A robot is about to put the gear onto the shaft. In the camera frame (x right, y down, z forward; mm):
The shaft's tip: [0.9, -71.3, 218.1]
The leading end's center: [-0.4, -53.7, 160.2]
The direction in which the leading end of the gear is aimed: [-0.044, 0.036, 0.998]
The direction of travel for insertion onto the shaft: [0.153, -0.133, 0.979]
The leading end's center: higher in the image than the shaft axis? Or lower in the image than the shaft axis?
lower

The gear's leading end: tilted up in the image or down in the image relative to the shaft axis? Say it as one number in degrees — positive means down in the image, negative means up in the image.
10

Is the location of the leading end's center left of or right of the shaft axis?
right

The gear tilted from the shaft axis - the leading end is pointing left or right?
left
